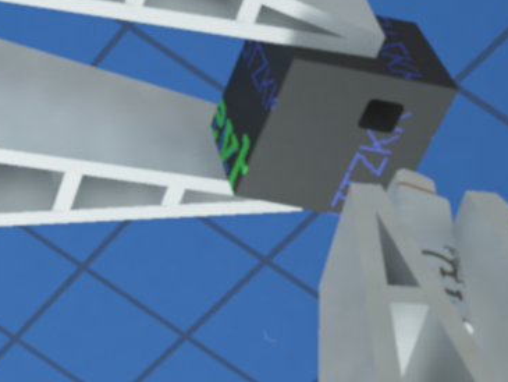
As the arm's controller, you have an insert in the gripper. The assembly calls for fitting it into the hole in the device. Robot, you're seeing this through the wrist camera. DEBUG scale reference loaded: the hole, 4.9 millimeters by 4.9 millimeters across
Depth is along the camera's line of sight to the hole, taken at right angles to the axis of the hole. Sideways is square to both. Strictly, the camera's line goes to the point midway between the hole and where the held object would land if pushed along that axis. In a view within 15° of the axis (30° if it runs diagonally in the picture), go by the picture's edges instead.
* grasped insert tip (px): x=408, y=178
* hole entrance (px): x=381, y=116
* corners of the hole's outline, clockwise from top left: x=370, y=98, x=406, y=104, x=391, y=133, x=356, y=127
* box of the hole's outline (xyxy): [356, 98, 406, 133]
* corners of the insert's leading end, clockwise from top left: x=401, y=168, x=422, y=174, x=414, y=189, x=393, y=182
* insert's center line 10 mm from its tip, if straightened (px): x=438, y=235
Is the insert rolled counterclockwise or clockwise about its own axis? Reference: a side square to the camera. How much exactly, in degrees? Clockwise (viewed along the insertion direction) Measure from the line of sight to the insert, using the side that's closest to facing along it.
clockwise, 27 degrees
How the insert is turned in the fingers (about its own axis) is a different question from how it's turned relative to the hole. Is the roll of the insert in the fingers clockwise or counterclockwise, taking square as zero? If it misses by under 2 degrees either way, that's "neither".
clockwise
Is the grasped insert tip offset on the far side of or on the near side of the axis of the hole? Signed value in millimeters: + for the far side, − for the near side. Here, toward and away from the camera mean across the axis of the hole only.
+1
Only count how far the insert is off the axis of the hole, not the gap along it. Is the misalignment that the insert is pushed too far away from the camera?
Yes
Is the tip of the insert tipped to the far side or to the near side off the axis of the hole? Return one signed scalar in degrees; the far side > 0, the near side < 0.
+9
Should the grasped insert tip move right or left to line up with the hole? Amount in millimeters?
right, 1 mm
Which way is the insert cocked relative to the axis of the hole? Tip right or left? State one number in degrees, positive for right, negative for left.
+12
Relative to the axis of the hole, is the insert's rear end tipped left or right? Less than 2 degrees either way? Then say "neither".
left
